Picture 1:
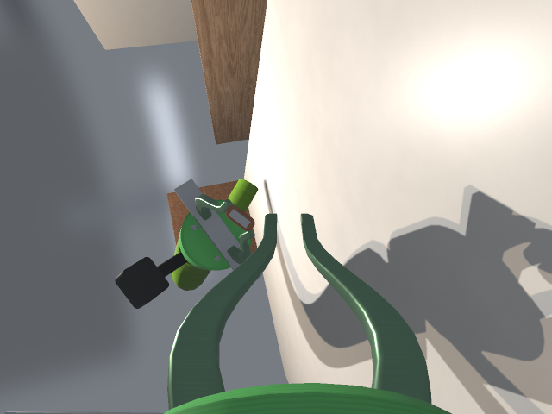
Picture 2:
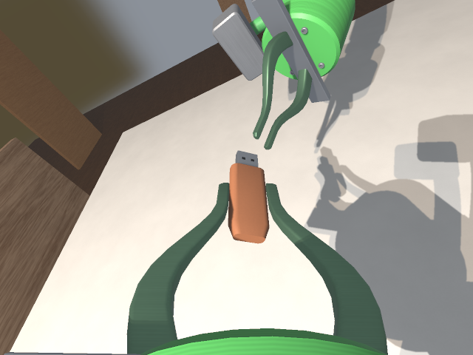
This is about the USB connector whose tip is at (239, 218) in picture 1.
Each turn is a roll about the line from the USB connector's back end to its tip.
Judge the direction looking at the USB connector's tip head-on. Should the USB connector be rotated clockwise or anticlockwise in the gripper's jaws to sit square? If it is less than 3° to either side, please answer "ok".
clockwise

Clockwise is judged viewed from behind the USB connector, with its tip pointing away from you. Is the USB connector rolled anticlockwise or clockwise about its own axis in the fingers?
clockwise

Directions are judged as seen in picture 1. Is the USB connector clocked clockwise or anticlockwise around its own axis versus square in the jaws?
anticlockwise
